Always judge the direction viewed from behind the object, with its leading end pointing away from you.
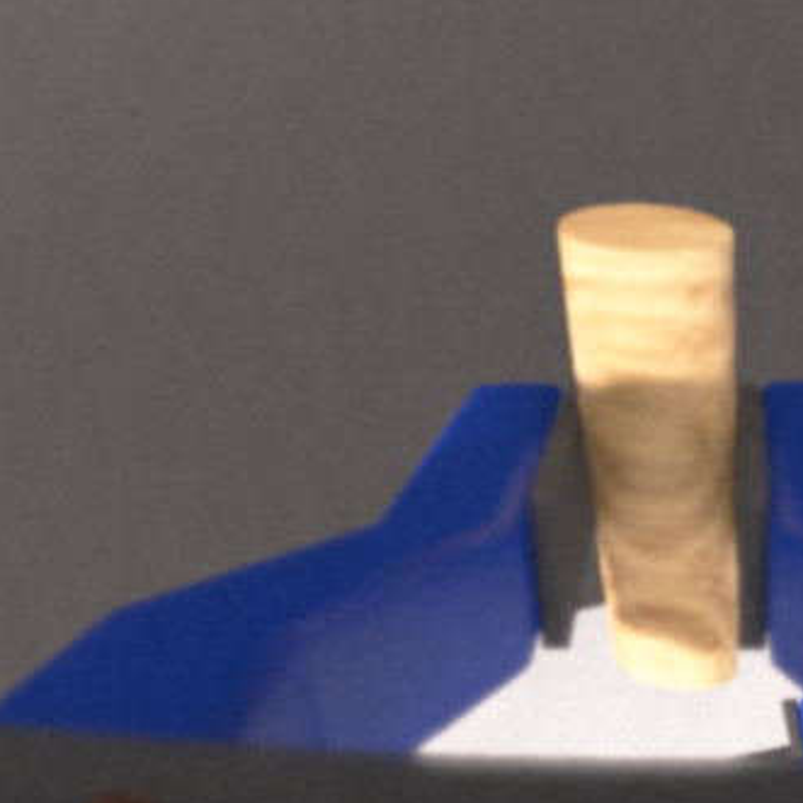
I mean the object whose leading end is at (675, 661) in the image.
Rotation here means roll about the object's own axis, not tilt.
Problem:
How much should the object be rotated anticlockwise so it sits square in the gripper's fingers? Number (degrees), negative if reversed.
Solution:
+13
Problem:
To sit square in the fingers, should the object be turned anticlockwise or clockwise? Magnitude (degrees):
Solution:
Anticlockwise, 13 degrees
